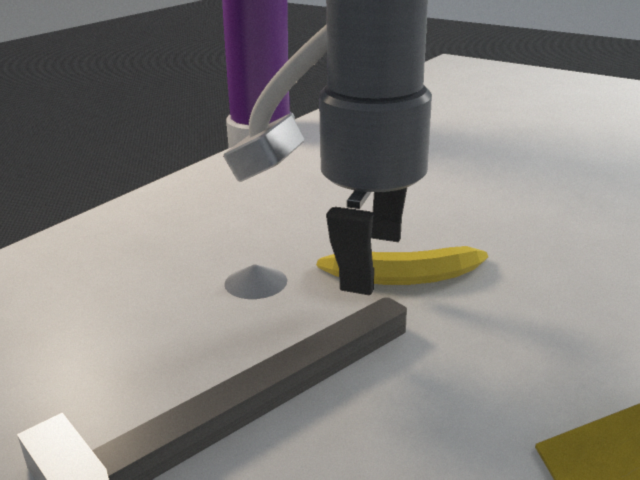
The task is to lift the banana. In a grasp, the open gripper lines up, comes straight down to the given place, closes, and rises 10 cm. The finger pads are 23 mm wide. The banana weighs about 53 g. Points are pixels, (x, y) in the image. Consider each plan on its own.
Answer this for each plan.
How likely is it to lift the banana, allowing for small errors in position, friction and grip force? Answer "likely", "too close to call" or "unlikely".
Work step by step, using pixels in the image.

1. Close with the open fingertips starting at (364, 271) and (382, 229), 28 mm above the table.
Way in: clear.
Between the pads: nothing. They close 5 mm short of it.
Answer: unlikely

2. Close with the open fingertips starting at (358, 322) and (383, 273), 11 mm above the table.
Way in: a finger hits the banana at (398, 260).
Answer: unlikely
